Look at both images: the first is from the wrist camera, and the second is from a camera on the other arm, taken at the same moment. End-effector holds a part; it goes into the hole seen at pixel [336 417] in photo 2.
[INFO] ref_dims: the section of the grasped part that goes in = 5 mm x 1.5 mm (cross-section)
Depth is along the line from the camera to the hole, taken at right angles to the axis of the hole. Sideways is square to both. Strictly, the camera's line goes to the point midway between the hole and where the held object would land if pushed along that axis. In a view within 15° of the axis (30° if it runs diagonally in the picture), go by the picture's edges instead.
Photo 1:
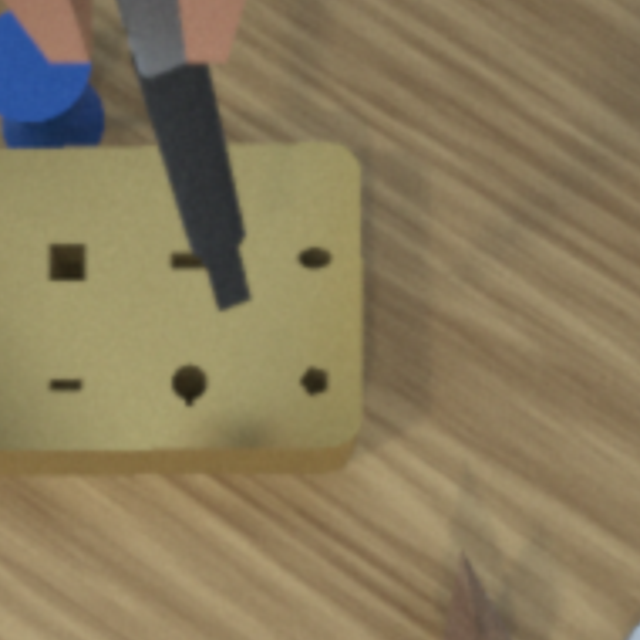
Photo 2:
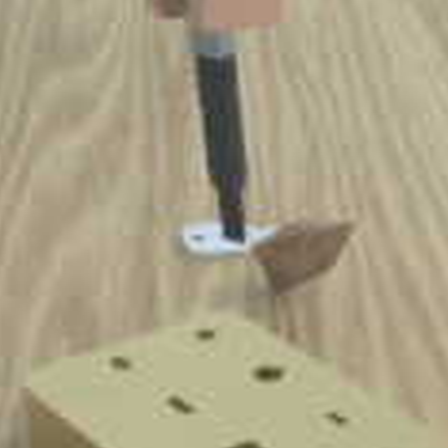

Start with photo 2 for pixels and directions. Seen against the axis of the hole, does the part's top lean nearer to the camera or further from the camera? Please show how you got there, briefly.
If it were straight, the part would be seen about 66° from end-on
It's seen about 55° from end-on
Its top leans 66 - 55 = 11° nearer to the camera, so its tip points further from the camera
=> nearer

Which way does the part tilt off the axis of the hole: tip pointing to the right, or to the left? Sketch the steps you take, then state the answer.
Tip at (234, 240)
30 mm back along its center line: (220, 106)
If it were straight, that would be at (234, 93)
The difference has a component of 12.5 px to the left
At about 5.35 px/mm, that's 12.5 / 5.35 = 2.3 mm
Its top leans asin(2.3 / 30) = 4° that way, so its tip points to the right
=> right

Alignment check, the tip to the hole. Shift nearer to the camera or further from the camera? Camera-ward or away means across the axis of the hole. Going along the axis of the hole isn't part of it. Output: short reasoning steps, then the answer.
Photo 2: tip at (234, 240), hole at (336, 417)
Photo 1: tip at (233, 302), hole at (65, 384)
Let g be the gap along the axis, d the offset away from photo 2's camera, and s the offset to the right in photo 2
s ≈ -20.9 mm
In photo 2 it looks 34.9 mm out along the axis: 0.86 g + 0.51 d + 0.02 s = 34.9
In photo 1 it looks -3.3 mm out along the axis: 0.42 g - 0.86 d - 0.28 s = -3.3
Solving: g = 27.0 mm, d = 23.8 mm
=> nearer
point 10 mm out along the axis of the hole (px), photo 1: (50, 361)
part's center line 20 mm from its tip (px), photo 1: (207, 201)
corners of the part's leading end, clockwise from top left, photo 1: (216, 304), (248, 292), (251, 300), (219, 312)
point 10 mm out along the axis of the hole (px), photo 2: (338, 373)
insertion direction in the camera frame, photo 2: [-0.02, 0.83, 0.56]
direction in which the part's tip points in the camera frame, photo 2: [0.06, 0.70, 0.71]
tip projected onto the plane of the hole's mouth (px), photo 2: (235, 358)
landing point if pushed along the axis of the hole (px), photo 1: (243, 374)
